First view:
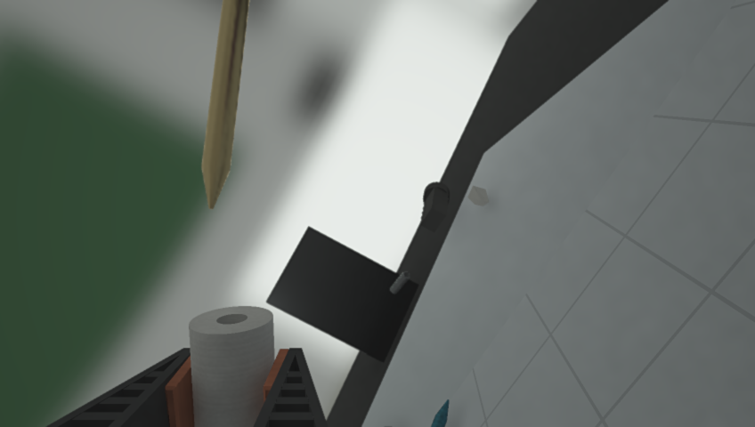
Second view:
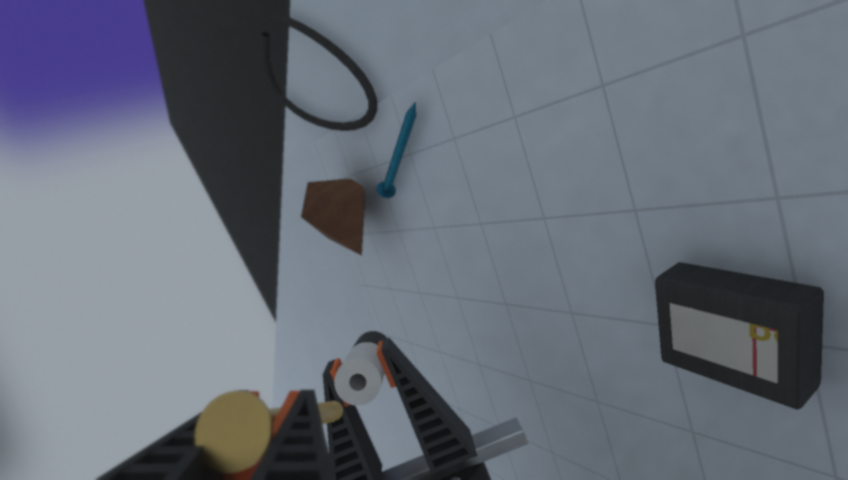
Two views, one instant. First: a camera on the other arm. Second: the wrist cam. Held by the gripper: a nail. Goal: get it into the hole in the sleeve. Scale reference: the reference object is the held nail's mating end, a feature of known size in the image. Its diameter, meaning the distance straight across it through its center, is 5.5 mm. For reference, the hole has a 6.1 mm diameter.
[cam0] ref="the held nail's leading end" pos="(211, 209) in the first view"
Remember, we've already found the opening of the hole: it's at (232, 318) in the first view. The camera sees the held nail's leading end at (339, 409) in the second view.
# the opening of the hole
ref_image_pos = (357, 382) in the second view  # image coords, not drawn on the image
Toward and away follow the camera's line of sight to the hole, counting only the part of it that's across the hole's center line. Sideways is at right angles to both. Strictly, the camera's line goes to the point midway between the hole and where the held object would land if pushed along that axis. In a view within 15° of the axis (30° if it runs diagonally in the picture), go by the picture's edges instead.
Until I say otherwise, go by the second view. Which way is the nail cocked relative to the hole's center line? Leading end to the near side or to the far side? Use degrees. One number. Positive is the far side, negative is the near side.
14

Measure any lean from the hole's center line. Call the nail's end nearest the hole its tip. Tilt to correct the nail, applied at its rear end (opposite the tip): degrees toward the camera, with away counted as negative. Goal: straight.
-14°

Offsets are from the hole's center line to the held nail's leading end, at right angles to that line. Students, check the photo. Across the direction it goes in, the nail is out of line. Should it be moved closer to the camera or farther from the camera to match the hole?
Closer

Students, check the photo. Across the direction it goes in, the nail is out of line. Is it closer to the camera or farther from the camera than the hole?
Farther

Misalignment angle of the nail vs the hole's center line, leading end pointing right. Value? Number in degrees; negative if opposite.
10

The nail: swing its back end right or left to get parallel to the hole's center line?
right

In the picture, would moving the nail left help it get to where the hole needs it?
No

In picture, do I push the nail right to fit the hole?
Yes
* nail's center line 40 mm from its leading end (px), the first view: (233, 25)
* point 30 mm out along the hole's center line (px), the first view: (225, 171)
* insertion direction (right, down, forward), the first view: [0.01, 0.99, 0.11]
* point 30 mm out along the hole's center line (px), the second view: (343, 412)
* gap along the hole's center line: 22.6 mm
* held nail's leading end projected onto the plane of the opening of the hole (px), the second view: (350, 387)
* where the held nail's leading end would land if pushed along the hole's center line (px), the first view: (216, 320)
